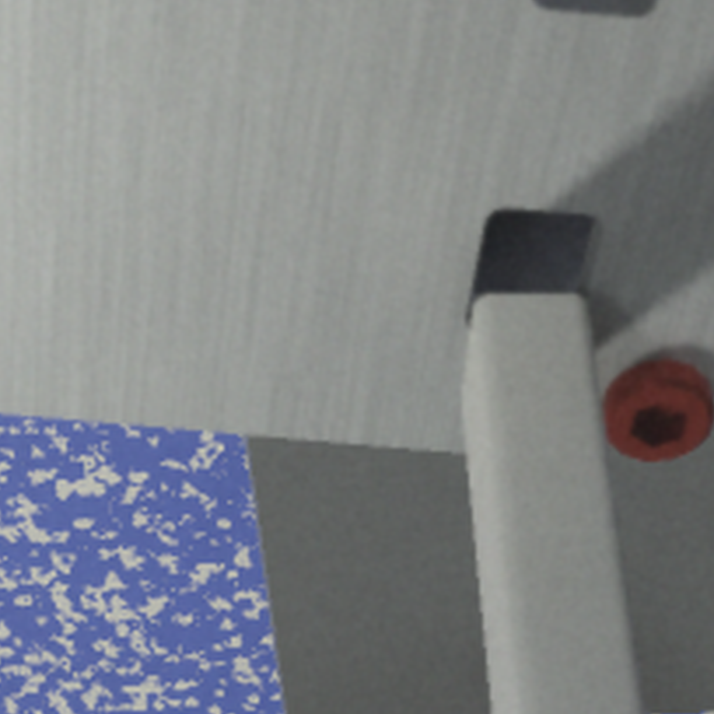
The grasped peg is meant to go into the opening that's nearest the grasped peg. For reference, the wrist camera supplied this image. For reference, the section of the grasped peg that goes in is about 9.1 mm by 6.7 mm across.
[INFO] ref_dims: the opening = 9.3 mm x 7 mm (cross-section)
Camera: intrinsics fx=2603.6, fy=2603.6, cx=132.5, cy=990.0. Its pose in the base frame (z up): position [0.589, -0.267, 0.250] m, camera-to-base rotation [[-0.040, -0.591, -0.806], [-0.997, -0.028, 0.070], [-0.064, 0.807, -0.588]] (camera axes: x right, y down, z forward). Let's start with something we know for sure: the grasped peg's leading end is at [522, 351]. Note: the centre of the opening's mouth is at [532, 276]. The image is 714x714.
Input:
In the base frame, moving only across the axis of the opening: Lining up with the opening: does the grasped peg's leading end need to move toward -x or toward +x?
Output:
+x

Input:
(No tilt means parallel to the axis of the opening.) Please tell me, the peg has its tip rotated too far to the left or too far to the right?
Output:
Too far to the left.

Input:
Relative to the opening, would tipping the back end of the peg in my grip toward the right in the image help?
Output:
No

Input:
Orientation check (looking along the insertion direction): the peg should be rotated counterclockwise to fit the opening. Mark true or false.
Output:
False

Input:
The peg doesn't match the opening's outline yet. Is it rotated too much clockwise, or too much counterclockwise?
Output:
It's rotated too much counterclockwise.

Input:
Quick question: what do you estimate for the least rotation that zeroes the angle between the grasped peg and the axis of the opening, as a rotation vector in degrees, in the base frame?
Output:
[-3, 0, 0]

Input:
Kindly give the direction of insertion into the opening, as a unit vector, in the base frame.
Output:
[0.00, 0.00, -1.00]

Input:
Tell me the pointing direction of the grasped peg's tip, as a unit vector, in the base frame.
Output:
[0.01, 0.06, -1.00]

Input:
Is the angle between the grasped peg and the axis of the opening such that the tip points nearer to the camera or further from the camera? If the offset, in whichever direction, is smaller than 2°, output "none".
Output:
none

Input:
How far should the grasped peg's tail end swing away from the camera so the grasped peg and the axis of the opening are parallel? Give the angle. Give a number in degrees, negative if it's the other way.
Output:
-1

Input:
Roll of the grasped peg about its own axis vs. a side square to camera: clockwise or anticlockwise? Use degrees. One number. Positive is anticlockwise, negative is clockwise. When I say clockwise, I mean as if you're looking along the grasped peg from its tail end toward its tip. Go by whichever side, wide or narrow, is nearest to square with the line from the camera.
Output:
-12

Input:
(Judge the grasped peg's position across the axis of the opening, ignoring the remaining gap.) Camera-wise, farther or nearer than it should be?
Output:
Farther

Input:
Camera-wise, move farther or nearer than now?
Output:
Nearer
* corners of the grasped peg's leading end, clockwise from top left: [474, 290], [589, 290], [568, 410], [459, 409]
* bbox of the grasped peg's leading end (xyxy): [459, 290, 589, 410]
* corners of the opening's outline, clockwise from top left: [487, 205], [607, 216], [576, 342], [462, 333]
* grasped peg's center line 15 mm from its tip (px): [544, 528]
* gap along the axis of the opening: 0.0029 m
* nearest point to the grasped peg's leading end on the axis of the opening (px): [534, 307]
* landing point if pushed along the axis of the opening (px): [521, 320]
